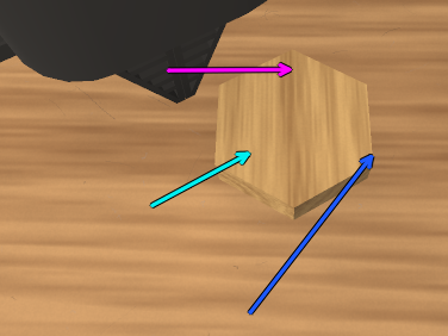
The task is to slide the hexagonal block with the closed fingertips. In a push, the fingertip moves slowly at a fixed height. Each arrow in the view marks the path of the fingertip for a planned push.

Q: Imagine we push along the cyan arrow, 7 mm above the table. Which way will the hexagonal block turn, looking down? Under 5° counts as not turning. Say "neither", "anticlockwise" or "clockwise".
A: neither
